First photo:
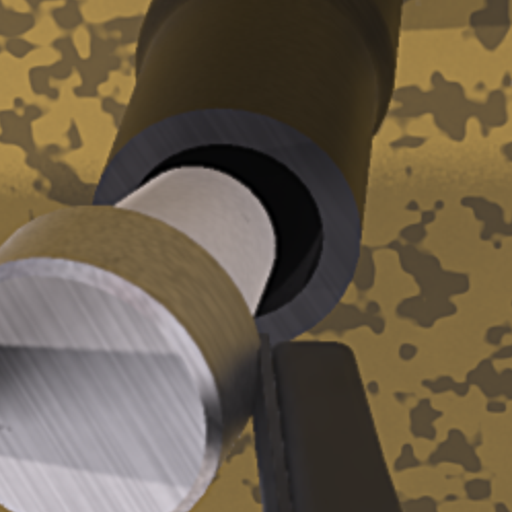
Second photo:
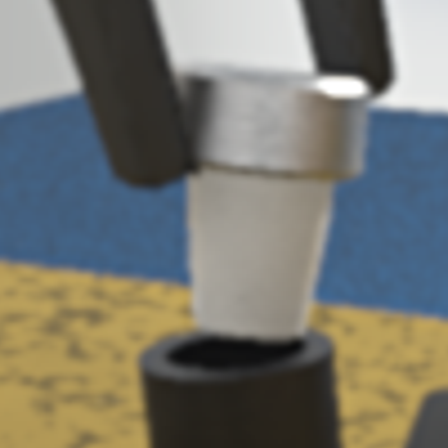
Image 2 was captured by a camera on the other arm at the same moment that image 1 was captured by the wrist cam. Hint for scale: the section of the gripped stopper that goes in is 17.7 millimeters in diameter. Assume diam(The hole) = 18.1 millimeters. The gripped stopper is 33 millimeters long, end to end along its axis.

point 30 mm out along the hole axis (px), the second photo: (210, 118)
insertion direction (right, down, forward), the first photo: [0.17, -0.52, 0.84]

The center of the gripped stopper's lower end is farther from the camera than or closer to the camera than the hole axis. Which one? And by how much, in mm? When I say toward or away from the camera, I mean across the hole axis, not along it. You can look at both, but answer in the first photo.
0.5 mm closer
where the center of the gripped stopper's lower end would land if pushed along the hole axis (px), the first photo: (205, 224)

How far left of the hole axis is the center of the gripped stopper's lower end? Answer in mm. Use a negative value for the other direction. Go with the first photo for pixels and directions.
+1.9
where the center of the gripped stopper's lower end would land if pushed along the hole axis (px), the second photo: (251, 347)
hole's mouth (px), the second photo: (236, 350)
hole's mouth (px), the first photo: (223, 234)

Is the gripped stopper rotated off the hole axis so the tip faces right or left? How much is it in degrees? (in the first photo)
12 deg right
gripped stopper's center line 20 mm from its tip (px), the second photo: (262, 172)
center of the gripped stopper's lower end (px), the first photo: (201, 238)
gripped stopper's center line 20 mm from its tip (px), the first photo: (123, 336)
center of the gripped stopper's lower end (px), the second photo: (249, 327)
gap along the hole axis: 2.7 mm

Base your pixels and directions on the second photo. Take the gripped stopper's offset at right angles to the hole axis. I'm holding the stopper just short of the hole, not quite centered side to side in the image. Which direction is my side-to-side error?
Rightward.

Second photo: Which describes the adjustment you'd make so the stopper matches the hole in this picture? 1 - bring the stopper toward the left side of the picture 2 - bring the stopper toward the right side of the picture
1
